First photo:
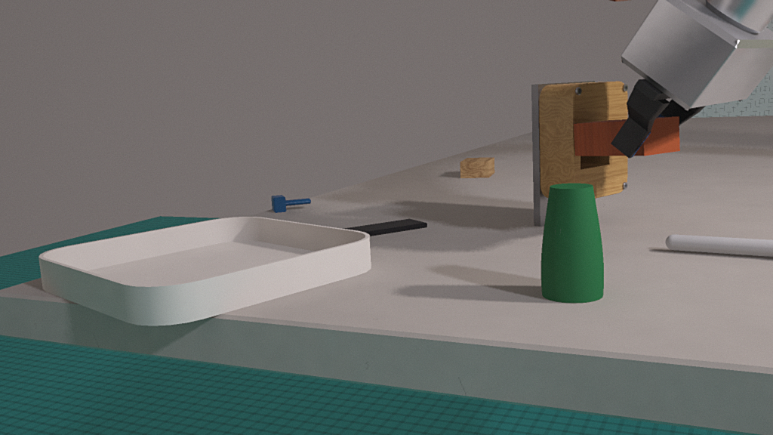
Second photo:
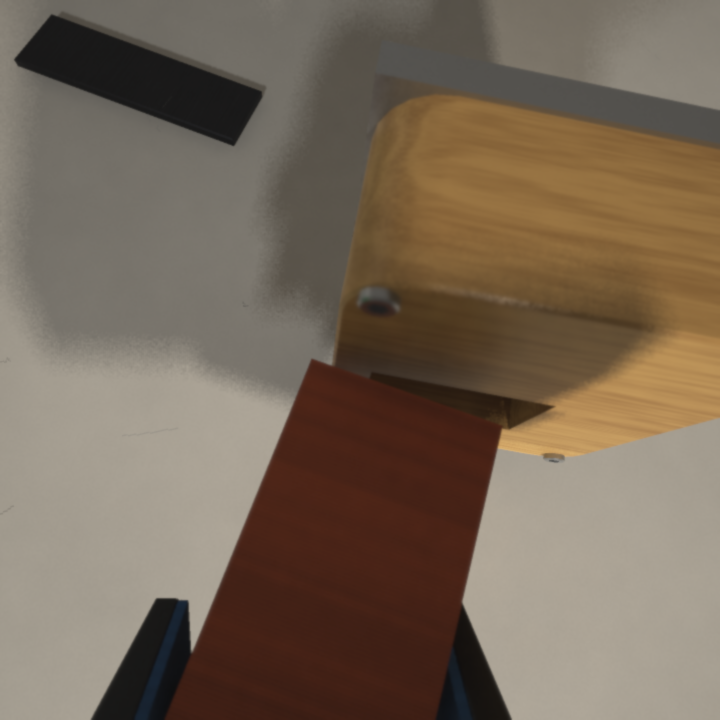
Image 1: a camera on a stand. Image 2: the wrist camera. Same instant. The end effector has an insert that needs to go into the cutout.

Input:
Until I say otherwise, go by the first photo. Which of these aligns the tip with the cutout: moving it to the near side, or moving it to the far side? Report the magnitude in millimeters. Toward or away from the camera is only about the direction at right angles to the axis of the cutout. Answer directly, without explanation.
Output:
14.1 mm to the far side

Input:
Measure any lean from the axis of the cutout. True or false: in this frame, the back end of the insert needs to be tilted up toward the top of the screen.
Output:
False

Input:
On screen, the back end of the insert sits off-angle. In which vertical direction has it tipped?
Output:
Up

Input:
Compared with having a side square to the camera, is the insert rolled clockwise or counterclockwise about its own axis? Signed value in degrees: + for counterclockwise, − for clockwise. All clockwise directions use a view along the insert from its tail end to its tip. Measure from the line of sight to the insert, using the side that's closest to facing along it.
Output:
3.7

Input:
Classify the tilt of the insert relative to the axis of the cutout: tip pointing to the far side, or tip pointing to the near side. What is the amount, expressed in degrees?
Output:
9.7° to the far side

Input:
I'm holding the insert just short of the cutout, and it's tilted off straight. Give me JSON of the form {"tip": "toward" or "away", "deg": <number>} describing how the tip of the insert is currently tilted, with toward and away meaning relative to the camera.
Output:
{"tip": "away", "deg": 9.7}

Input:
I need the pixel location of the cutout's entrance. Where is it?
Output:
[595, 150]

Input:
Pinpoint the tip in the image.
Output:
[592, 137]

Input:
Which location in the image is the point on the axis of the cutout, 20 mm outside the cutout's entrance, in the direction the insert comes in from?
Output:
[617, 151]

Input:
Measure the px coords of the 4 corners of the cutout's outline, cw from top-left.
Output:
[580, 135], [609, 131], [609, 164], [580, 169]

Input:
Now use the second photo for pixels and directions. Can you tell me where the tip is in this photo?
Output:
[395, 410]

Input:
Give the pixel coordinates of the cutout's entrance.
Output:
[448, 404]

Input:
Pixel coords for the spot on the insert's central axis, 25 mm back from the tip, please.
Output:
[355, 534]

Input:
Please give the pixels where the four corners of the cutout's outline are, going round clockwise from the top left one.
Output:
[371, 371], [556, 406], [508, 429], [359, 402]

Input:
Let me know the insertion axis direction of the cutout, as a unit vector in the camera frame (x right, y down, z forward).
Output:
[0.16, -0.93, 0.33]

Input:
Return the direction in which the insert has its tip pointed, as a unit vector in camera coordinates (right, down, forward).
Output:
[0.32, -0.87, 0.37]

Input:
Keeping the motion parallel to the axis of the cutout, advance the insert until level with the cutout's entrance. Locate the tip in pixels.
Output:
[399, 380]

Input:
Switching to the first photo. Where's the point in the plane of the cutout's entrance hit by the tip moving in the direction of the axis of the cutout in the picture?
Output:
[585, 137]
